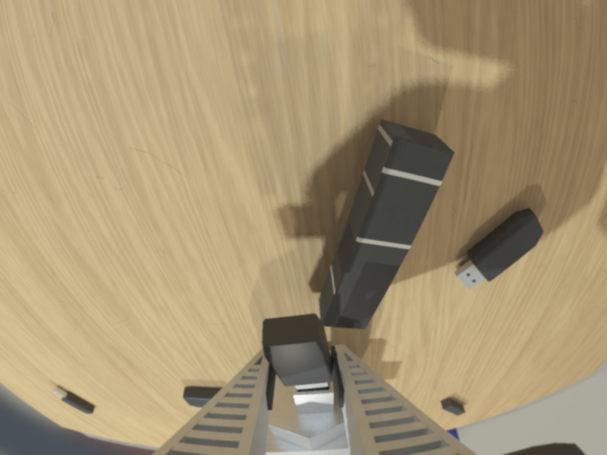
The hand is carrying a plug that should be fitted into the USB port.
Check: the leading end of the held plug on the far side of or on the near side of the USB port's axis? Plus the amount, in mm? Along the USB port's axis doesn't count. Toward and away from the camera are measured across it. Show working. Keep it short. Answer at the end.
Tip at x=312, y=382, USB port at x=313, y=385
Gap along the axis ≈ 2.7 mm
Pushed straight in, it lands at x=312, y=385
Its miss has a component of 0.1 px to the near side
Scale that way ≈ 2.28 px/mm
Offset = 0.1 / 2.28 = 0.0 mm
Final answer: 0.0 mm

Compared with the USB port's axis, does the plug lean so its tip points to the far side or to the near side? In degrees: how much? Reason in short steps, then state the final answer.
If it were straight, the plug would be seen about 26° from end-on
It's seen about 20° from end-on
Its tail end leans 26 - 20 = 6° to the near side, so its tip points to the far side
Final answer: Far side, 6°
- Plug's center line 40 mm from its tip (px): x=292, y=336
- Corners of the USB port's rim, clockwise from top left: x=296, y=380, x=328, y=378, x=329, y=389, x=296, y=392
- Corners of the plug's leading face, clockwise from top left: x=296, y=378, x=327, y=375, x=328, y=386, x=296, y=389
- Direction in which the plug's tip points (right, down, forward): [0.15, 0.72, 0.68]
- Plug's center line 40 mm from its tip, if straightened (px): x=304, y=321
